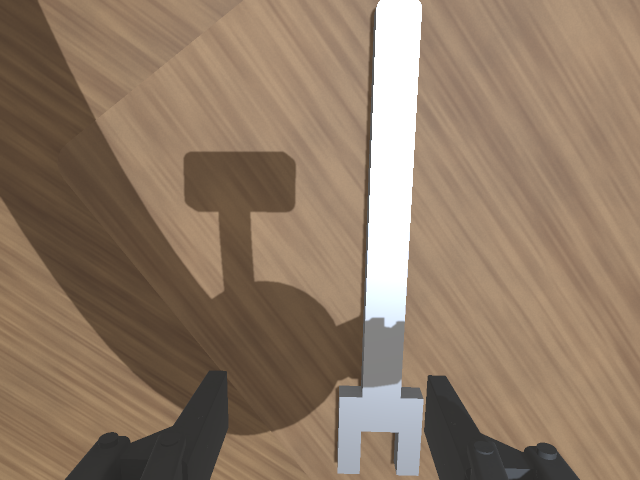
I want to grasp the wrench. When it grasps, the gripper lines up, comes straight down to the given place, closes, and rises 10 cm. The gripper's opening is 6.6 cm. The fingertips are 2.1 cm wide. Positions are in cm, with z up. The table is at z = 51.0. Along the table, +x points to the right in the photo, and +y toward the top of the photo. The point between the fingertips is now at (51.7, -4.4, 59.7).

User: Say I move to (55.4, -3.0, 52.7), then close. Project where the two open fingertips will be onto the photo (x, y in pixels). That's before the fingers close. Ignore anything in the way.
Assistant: (335, 294) and (476, 296)

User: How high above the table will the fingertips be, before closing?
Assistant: 1.7 cm

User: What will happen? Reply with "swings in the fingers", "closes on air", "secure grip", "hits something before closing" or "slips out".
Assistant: closes on air

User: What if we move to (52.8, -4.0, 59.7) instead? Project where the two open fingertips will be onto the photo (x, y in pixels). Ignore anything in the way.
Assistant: (258, 388) and (458, 392)

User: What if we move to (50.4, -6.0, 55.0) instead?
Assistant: (221, 375) and (372, 379)

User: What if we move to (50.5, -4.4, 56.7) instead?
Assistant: (214, 358) and (381, 362)

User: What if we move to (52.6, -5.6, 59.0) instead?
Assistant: (258, 421) and (446, 425)

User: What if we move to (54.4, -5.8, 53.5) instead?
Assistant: (313, 357) and (455, 360)

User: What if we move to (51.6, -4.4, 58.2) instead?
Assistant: (234, 377) and (415, 381)

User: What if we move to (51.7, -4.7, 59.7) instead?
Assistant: (228, 408) and (425, 412)
